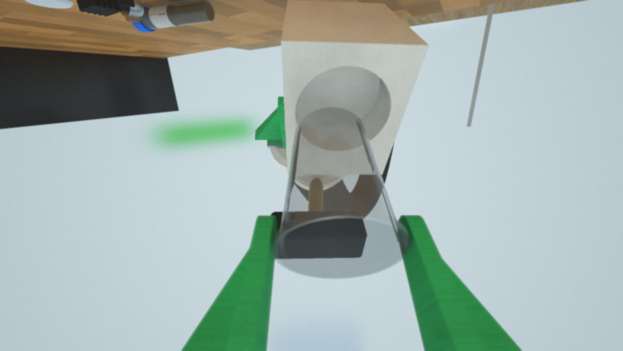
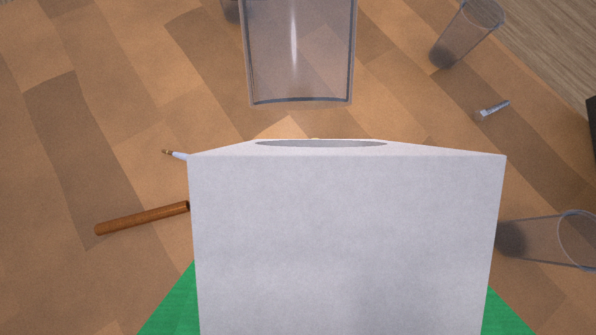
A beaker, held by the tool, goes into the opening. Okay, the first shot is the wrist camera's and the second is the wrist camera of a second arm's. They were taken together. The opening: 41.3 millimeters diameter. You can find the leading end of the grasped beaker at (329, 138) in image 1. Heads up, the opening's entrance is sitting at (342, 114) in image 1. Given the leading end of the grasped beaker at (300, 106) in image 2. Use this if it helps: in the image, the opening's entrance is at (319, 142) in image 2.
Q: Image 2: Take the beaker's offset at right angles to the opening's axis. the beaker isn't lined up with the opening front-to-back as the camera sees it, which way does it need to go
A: back, away from the camera
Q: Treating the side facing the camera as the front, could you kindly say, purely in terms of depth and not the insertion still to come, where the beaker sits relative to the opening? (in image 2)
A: In front of it
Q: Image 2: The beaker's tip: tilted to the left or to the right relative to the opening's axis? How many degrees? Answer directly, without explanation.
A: 2° right
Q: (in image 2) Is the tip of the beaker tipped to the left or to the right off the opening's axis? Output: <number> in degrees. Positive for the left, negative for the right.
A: -2
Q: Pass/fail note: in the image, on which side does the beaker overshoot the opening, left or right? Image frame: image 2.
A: Left
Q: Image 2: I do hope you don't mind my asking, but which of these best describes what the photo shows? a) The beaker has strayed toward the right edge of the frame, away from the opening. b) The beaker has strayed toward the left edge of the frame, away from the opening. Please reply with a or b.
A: b
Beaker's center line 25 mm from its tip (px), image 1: (333, 184)
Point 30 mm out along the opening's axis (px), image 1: (353, 161)
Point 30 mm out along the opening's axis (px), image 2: (320, 42)
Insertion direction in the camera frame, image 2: [0.00, 0.99, 0.16]
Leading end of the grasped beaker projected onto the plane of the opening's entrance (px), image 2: (300, 143)
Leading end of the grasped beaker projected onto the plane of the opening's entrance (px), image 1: (327, 124)
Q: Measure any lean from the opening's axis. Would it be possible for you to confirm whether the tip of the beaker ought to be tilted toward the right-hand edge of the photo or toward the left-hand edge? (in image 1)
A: It ought to be tilted toward the left-hand edge.
